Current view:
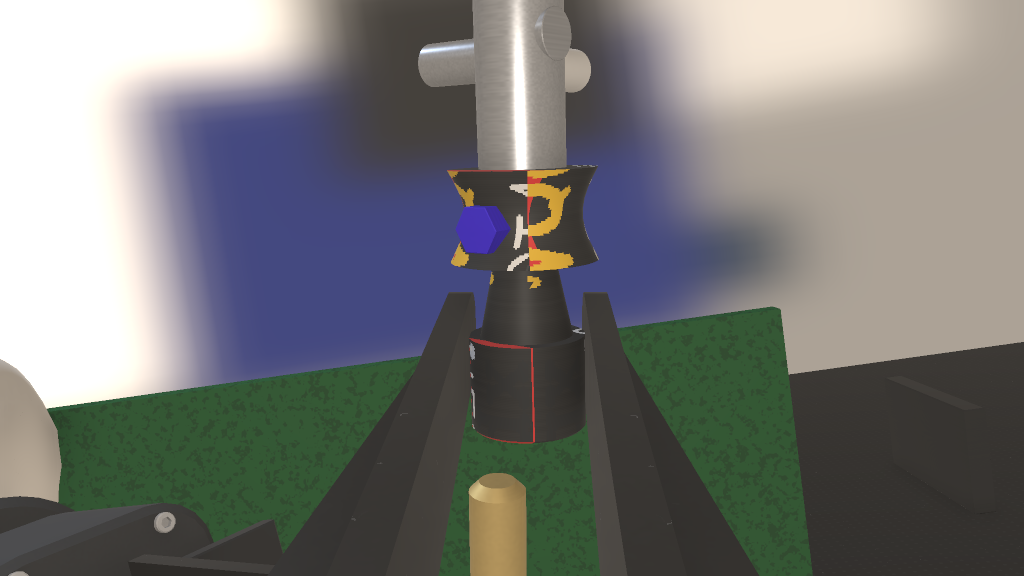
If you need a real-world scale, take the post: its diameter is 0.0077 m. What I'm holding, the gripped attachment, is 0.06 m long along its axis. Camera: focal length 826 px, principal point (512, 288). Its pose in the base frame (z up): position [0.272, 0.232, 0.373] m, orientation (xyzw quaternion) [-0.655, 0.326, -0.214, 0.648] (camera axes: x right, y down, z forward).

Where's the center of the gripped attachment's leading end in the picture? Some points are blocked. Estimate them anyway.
(529, 423)
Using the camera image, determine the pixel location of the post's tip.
(497, 480)
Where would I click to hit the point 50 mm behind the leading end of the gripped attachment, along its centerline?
(518, 30)
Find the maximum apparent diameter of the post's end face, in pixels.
37 px
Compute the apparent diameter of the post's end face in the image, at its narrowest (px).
16 px
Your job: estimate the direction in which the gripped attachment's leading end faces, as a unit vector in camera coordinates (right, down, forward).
[0.03, 0.98, 0.18]
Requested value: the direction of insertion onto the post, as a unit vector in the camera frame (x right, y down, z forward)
[0.01, 0.98, 0.20]
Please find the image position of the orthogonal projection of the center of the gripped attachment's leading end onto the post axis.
(496, 425)
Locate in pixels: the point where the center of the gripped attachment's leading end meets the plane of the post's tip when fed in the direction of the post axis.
(529, 478)
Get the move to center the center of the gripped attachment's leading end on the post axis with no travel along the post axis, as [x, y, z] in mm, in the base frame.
[-3.4, 2.6, 0.5]
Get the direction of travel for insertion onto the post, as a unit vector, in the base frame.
[0.00, 0.19, -0.98]
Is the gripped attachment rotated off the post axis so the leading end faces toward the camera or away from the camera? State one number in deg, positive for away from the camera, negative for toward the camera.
-1
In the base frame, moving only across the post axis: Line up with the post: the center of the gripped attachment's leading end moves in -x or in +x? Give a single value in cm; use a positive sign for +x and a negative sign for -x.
-0.34
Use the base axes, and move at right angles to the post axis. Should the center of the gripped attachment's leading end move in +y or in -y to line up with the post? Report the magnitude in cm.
+y, 0.26 cm
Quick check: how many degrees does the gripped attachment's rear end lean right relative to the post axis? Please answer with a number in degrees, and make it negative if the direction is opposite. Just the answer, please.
-1
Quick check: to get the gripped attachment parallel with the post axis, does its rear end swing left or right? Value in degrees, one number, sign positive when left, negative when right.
-1
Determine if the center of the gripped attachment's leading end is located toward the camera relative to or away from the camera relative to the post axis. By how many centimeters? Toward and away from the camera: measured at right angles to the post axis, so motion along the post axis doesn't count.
Away, 0.06 cm
